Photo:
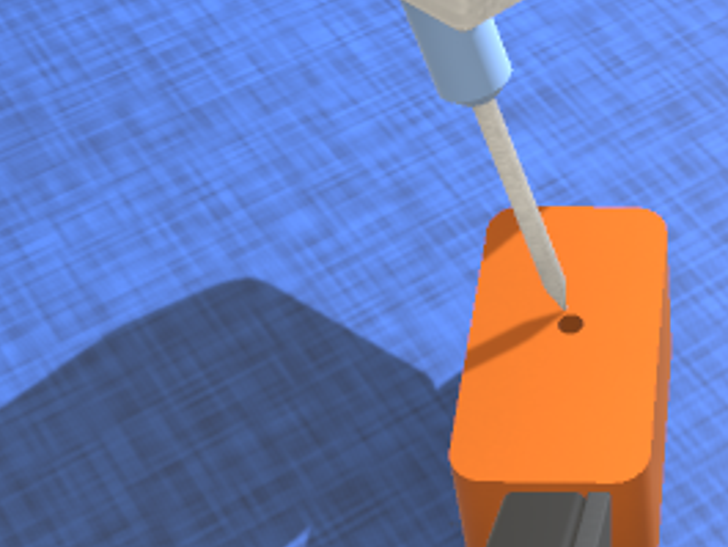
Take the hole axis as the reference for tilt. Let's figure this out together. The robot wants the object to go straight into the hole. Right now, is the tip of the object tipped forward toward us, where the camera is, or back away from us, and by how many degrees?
Forward toward us, 13 degrees.
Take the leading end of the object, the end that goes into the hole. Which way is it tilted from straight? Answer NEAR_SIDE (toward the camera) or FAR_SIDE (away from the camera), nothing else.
NEAR_SIDE
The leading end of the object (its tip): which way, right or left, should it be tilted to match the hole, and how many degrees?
Left, 13°
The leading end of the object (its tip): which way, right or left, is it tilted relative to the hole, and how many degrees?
Right, 13°
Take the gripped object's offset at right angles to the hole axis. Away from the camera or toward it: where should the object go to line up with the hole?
Toward it
